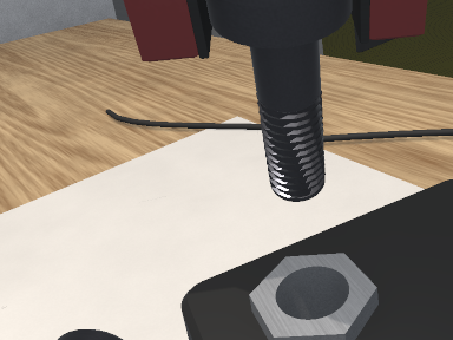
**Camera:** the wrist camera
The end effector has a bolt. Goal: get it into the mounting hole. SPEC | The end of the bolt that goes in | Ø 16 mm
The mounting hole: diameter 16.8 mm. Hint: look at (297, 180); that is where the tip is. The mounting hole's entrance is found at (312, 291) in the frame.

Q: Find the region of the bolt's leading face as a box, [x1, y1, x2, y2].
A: [272, 161, 323, 201]

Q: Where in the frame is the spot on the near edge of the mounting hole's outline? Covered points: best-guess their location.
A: (316, 318)

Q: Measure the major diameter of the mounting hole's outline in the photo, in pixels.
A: 74 px

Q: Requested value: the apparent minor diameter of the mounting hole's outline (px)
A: 52 px

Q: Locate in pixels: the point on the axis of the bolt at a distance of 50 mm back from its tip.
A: (283, 30)

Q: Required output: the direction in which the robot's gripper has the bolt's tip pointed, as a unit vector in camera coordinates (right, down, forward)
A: [0.05, 0.79, 0.61]

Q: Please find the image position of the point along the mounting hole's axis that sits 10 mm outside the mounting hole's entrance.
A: (307, 254)

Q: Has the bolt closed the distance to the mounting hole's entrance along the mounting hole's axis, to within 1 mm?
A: no

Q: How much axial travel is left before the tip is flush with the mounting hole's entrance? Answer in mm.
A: 9.8 mm

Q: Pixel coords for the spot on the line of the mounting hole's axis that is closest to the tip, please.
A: (307, 254)

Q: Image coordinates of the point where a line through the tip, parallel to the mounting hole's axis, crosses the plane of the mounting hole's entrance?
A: (302, 210)

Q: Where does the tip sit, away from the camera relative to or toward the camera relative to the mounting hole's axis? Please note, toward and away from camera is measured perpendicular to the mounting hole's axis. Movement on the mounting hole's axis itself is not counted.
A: away

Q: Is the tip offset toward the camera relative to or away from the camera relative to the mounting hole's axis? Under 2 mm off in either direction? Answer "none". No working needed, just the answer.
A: away

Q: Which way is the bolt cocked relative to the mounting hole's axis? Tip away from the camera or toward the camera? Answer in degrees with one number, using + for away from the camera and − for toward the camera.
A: 20

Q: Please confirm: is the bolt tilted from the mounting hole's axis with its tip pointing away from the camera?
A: yes

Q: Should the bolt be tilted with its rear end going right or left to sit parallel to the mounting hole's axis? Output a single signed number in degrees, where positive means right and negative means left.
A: -2

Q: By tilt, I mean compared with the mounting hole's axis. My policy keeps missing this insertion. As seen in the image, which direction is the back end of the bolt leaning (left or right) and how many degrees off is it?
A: Right, 2 degrees

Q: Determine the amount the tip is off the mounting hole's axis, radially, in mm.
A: 32.8 mm

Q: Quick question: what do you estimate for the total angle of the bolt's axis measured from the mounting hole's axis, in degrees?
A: 20°
